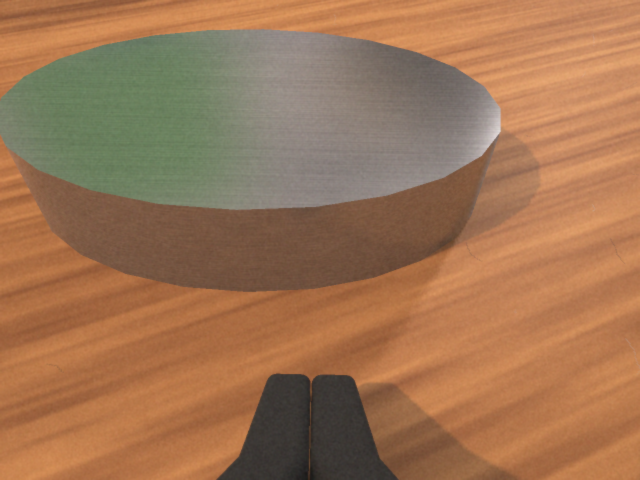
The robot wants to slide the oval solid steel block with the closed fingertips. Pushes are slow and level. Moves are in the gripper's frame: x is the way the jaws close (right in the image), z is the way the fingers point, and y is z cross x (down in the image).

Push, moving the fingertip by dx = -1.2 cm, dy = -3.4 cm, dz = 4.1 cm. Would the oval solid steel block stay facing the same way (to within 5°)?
Yes

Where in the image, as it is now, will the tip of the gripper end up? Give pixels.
(271, 220)

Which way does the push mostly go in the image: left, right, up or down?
up

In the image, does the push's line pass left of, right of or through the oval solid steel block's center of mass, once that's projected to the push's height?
Through it
